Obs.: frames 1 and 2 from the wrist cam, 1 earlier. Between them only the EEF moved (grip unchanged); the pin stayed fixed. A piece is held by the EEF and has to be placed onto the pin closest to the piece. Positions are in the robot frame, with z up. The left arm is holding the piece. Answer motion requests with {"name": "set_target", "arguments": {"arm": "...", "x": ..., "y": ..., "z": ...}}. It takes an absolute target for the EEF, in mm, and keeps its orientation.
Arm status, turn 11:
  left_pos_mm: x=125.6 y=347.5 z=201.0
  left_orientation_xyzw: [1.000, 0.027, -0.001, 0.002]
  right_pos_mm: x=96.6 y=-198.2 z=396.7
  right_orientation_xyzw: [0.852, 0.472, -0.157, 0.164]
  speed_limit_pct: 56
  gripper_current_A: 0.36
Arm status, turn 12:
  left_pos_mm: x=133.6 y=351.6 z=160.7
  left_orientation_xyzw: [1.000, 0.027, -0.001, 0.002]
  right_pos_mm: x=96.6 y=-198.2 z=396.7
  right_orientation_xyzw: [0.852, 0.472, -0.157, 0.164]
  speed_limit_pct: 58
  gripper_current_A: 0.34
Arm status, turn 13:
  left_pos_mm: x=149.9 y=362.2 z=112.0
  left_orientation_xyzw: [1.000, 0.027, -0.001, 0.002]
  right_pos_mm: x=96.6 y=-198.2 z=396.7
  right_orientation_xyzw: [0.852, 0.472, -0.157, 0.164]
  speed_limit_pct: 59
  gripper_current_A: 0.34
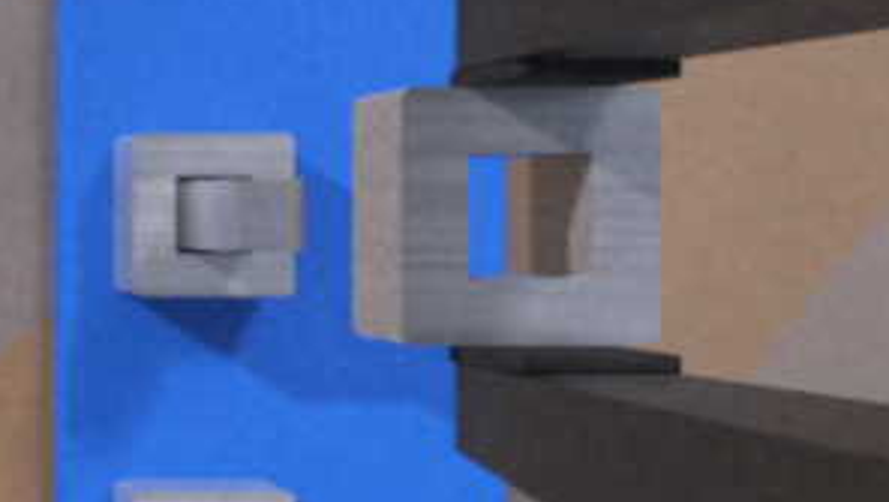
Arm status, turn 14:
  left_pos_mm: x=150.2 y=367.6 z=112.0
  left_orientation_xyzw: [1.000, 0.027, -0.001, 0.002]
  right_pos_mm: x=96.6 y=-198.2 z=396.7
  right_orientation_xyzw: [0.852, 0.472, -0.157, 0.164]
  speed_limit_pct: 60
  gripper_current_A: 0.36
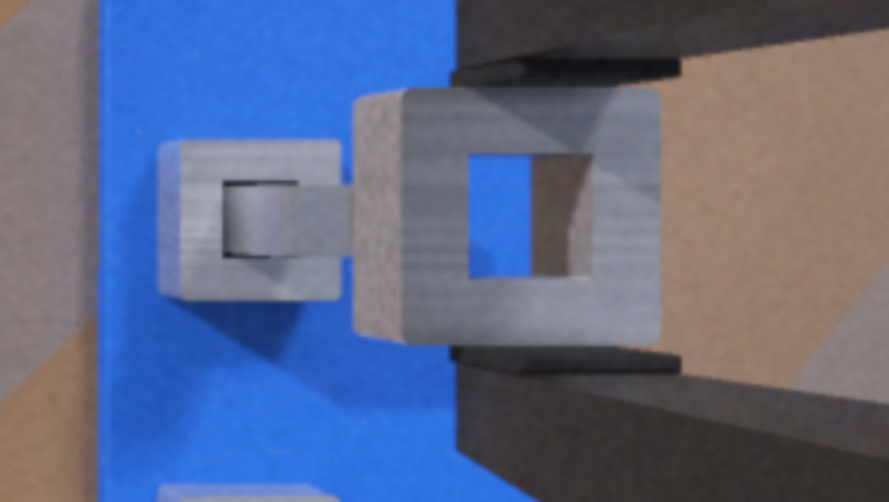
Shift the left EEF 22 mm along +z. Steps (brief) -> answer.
Now at x=150.2 y=367.6 z=112.0
Move by x=0.0 y=0.0 z=22.0
x: 150.2 + 0.0 = 150.2
y: 367.6 + 0.0 = 367.6
z: 112.0 + 22.0 = 134.0
Answer: {"name": "set_target", "arguments": {"arm": "left", "x": 150.2, "y": 367.6, "z": 134.0}}
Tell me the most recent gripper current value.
0.36 A
